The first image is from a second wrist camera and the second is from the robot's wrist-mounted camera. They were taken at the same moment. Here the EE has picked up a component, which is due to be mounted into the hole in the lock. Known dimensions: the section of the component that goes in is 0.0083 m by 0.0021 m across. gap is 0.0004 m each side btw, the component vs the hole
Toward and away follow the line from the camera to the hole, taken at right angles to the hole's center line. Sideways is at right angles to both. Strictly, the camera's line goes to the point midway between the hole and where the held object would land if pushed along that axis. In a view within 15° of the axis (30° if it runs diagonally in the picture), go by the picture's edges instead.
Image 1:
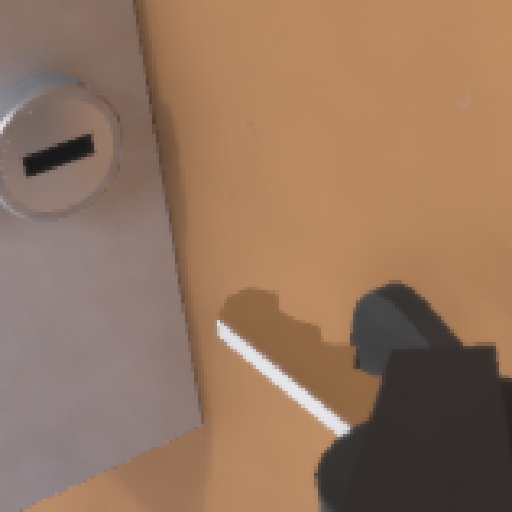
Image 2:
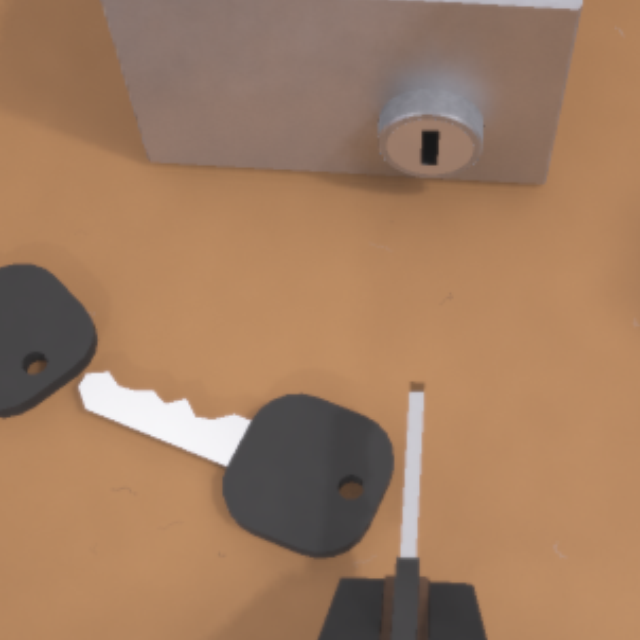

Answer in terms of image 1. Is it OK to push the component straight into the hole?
Yes. It's lined up and straight, so guide it straight in.
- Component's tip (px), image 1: [239, 300]
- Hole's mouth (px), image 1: [58, 155]
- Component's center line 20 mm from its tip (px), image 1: [347, 384]
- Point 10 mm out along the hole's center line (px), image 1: [95, 184]
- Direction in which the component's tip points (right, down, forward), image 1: [-0.61, -0.29, 0.73]
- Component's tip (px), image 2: [417, 385]
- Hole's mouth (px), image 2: [429, 147]
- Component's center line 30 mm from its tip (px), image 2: [406, 585]
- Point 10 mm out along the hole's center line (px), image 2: [427, 197]
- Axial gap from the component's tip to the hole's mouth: 0.0440 m
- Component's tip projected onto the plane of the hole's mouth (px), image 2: [430, 146]
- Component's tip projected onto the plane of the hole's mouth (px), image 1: [55, 156]
